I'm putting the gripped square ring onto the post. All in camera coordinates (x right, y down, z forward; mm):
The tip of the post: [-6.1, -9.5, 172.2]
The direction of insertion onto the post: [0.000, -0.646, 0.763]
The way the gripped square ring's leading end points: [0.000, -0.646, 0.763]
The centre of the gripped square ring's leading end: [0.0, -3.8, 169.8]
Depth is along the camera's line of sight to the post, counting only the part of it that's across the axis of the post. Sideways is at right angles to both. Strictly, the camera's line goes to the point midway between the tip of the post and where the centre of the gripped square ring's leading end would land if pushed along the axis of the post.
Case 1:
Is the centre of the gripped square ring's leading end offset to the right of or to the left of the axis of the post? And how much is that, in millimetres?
Right, 6 mm
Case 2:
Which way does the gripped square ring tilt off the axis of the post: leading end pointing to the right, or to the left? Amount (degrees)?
0.0°
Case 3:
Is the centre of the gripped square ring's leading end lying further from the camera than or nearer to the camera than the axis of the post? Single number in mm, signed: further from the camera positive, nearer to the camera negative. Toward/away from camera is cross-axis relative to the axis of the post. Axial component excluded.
3
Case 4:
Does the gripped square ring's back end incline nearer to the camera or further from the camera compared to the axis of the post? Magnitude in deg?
0.0°
